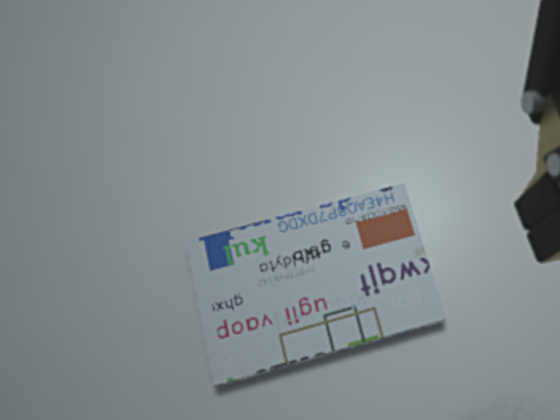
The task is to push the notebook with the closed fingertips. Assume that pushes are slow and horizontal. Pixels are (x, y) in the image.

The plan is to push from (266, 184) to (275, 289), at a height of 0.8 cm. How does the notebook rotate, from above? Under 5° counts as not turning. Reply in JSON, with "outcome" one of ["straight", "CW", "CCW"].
{"outcome": "CCW"}
